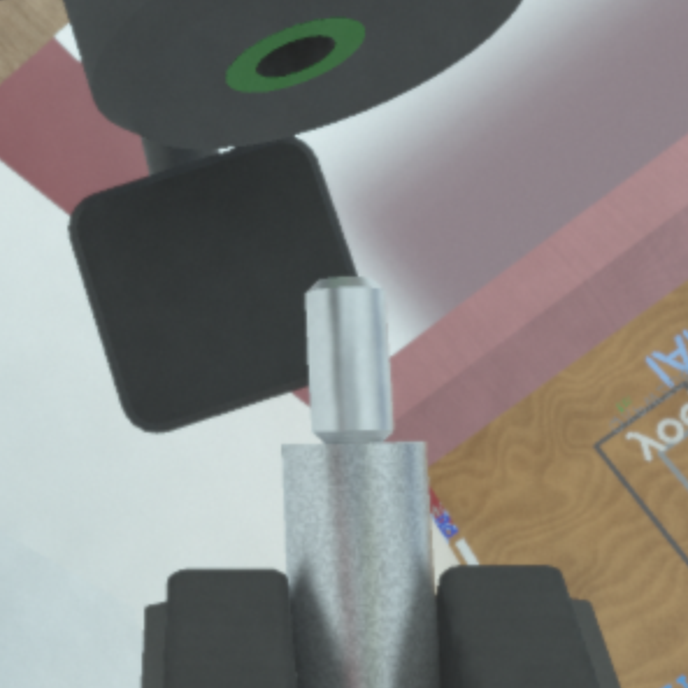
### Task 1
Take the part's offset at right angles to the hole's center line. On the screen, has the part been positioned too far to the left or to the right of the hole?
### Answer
It has been positioned too far to the left.
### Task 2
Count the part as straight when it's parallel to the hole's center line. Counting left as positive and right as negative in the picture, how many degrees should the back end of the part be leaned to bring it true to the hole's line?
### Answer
-17°
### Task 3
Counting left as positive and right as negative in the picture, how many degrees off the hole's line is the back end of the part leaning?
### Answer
17°
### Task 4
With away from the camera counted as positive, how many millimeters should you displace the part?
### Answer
-2.1 mm
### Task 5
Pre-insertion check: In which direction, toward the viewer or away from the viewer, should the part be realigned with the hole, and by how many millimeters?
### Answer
Toward the viewer, 2.1 mm
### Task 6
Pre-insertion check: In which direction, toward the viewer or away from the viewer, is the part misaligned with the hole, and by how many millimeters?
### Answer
Away from the viewer, 2.1 mm
